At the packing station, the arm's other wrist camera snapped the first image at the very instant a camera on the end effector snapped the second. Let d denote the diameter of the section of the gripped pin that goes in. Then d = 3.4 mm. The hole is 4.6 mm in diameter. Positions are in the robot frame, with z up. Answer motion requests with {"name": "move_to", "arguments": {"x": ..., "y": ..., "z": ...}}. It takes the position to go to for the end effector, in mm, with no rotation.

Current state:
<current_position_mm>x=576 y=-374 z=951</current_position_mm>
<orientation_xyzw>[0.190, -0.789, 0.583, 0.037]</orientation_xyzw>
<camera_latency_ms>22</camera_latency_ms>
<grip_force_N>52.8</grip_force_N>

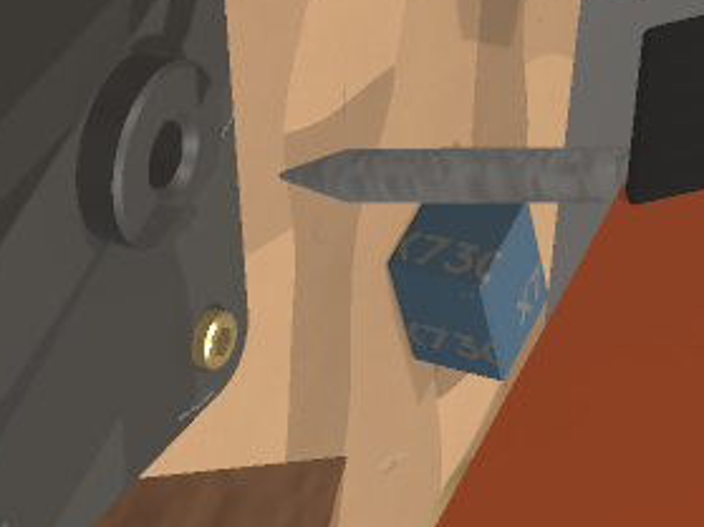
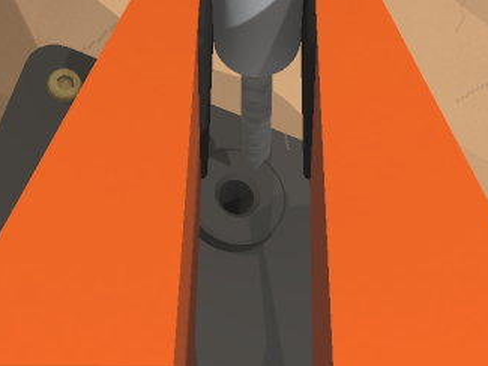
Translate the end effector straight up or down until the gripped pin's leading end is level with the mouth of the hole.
{"name": "move_to", "arguments": {"x": 576, "y": -374, "z": 944}}
